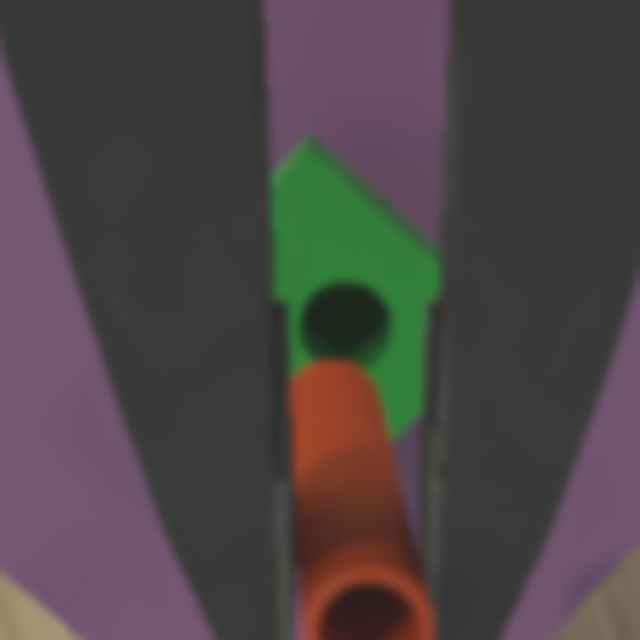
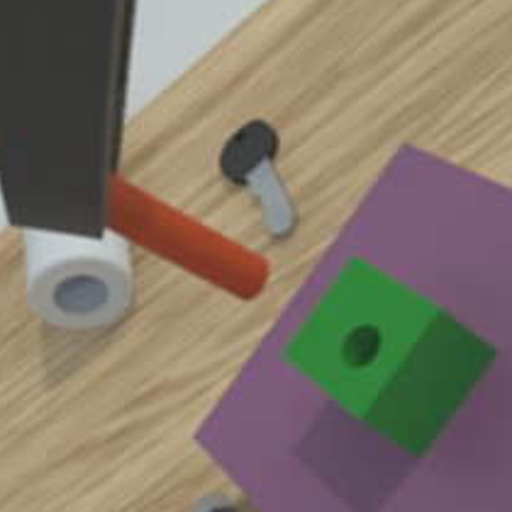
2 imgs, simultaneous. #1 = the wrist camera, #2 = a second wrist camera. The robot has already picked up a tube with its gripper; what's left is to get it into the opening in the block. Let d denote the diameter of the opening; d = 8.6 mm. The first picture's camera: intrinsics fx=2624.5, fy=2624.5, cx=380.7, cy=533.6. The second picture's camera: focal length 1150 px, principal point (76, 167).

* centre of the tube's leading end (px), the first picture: (331, 409)
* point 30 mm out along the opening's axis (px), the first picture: (344, 384)
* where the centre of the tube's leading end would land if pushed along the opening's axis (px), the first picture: (334, 356)

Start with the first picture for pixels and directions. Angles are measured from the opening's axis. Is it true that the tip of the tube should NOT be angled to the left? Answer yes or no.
yes

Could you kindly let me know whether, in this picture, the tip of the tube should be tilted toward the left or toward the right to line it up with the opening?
The tip should be tilted toward the right.

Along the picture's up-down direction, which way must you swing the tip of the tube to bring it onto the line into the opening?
Downward

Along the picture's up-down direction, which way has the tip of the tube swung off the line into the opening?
Upward
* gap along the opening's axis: 26 mm
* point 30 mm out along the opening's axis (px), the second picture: (249, 269)
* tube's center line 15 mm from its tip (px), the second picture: (186, 242)
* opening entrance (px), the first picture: (345, 327)

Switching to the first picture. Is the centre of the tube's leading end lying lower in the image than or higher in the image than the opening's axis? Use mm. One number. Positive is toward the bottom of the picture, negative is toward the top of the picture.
3

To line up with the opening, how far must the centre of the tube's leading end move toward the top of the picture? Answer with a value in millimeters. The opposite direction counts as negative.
3
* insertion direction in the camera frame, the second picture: [0.73, 0.50, 0.47]
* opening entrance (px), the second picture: (360, 346)
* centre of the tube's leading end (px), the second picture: (252, 278)
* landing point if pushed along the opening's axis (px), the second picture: (348, 344)
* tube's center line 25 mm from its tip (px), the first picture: (346, 496)

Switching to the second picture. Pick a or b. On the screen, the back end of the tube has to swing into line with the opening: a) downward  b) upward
b

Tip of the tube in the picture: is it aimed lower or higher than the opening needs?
higher
